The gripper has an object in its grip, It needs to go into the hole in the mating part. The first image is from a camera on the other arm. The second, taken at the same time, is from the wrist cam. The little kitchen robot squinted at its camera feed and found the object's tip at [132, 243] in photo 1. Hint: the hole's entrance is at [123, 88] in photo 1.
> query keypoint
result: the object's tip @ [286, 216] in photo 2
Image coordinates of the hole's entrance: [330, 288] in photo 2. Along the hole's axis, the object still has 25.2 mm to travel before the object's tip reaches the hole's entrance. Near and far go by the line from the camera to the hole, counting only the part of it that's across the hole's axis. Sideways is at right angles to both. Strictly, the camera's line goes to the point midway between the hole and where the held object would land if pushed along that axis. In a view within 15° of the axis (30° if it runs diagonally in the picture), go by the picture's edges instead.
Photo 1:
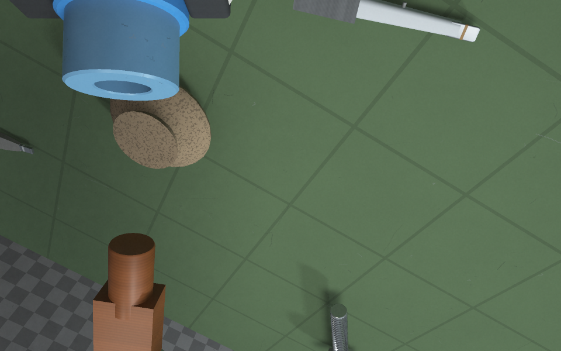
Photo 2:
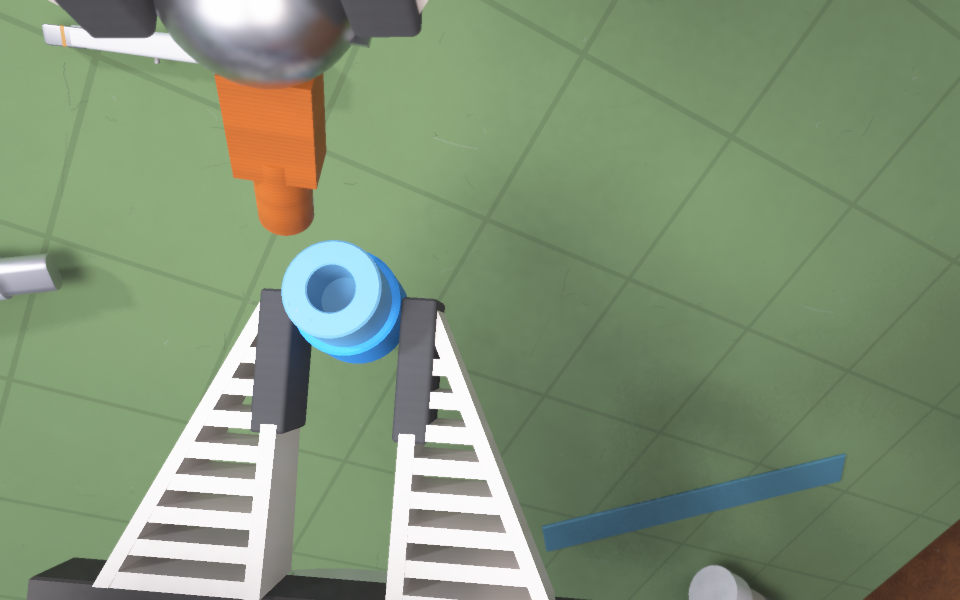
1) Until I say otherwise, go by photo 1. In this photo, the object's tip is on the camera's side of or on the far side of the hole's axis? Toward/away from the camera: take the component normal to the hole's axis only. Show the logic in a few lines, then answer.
Photo 1: tip at [132, 243], hole at [123, 88]
Photo 2: tip at [286, 216], hole at [330, 288]
Let g be the gap along the axis, d the offset away from photo 1's camera, and s the offset to the right in photo 1
s ≈ 1.8 mm
In photo 1 it looks 25.4 mm out along the axis: 0.97 g + 0.24 d = 25.4
In photo 2 it looks -3.4 mm across the axis (down is positive): -0.96 d + 0.28 s = -3.4
Solving: g = 25.2 mm, d = 4.1 mm
Final answer: far side
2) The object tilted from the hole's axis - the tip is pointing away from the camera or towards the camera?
towards
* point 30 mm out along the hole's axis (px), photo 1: [119, 277]
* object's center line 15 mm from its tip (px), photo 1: [130, 315]
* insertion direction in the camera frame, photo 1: [0.00, -1.00, 0.05]
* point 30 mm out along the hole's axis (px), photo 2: [273, 237]
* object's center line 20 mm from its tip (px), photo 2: [274, 101]
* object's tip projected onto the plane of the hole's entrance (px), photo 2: [332, 262]
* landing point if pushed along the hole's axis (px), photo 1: [135, 95]
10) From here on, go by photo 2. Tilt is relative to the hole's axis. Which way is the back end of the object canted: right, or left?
It's canted right.
